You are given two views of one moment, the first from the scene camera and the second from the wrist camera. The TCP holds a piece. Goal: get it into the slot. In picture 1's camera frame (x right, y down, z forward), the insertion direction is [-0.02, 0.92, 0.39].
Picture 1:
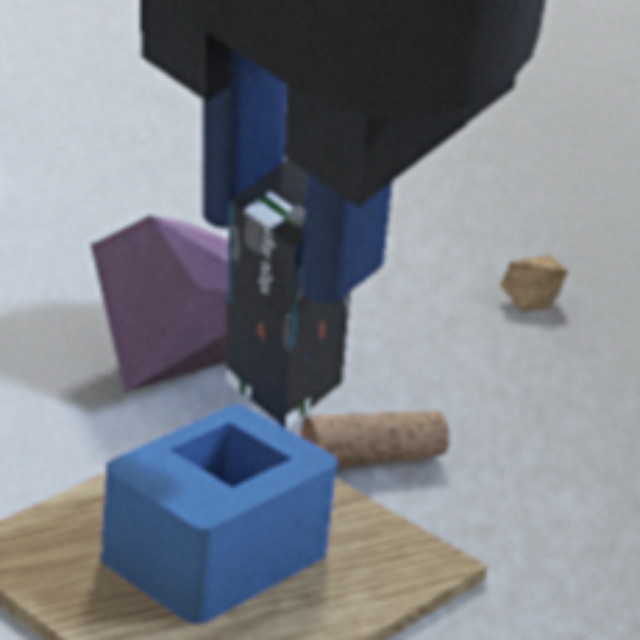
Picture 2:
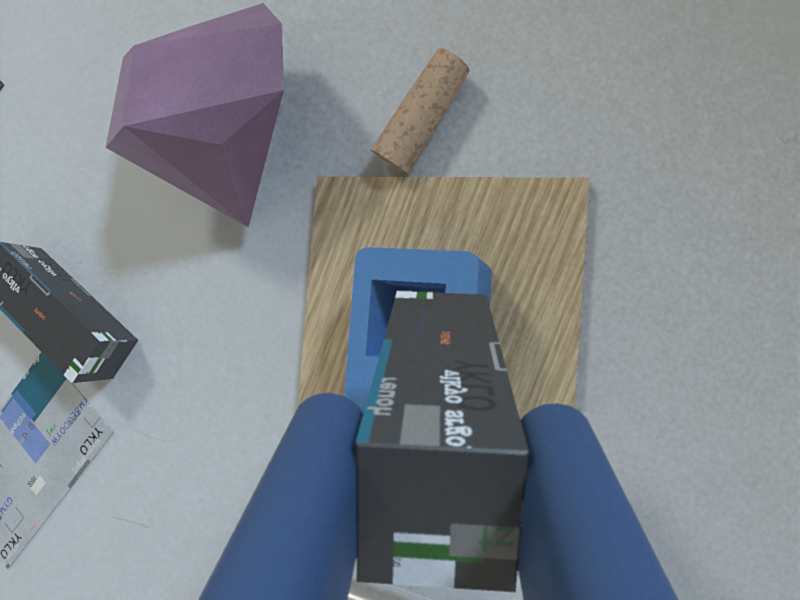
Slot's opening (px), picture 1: (230, 454)
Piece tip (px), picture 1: (284, 382)
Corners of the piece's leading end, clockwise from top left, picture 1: (226, 381), (282, 337), (342, 384), (285, 430)
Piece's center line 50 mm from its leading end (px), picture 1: (290, 259)
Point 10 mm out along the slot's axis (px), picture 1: (233, 423)
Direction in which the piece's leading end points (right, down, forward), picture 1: [0.09, 0.70, 0.71]
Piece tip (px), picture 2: (439, 334)
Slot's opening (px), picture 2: (405, 320)
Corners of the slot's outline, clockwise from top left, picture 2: (371, 279), (446, 283), (440, 362), (365, 355)
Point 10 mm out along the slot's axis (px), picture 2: (395, 319)
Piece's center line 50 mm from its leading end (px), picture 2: (439, 437)
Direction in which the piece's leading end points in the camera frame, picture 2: [0.07, -0.28, 0.96]
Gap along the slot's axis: 3.27 cm
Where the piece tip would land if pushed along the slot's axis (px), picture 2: (463, 333)
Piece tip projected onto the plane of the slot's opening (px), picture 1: (273, 486)

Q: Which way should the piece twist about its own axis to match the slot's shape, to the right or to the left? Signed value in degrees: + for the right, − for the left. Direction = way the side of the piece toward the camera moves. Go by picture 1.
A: 0

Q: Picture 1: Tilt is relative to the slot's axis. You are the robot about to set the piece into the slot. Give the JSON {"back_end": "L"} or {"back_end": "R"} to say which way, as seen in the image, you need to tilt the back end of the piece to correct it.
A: {"back_end": "R"}

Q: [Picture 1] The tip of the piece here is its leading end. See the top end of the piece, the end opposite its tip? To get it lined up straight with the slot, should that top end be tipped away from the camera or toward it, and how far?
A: Away from the camera, 23 degrees.

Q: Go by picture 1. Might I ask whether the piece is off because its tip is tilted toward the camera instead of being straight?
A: No

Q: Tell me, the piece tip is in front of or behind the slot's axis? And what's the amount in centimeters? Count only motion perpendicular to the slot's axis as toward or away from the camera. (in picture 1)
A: In front, 1.40 cm

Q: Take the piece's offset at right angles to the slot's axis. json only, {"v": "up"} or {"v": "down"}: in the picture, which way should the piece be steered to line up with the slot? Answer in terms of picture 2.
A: {"v": "up"}

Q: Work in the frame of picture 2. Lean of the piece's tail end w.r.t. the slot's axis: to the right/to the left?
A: Right

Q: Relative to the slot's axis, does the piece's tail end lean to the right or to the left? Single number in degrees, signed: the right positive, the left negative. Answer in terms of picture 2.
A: 12
